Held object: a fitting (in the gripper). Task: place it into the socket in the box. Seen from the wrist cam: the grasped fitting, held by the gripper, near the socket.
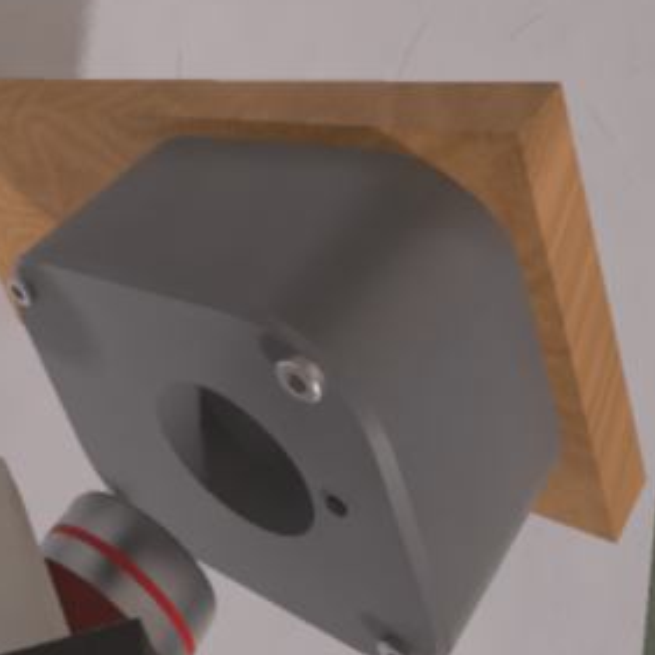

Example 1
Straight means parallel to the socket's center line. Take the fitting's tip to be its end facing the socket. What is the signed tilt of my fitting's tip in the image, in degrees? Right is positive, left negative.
-5°

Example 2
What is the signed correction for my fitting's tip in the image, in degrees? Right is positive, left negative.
5°

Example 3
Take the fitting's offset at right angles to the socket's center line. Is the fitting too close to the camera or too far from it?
Too far

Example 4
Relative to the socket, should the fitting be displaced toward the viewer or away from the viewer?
Toward the viewer

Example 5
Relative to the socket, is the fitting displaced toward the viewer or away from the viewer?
Away from the viewer

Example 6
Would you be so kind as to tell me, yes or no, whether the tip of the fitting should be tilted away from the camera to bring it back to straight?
No

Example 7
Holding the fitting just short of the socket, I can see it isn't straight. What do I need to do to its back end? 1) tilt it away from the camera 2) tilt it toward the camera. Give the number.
1

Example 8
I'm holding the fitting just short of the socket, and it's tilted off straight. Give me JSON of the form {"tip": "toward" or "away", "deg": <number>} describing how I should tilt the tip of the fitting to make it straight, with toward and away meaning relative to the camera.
{"tip": "toward", "deg": 2}
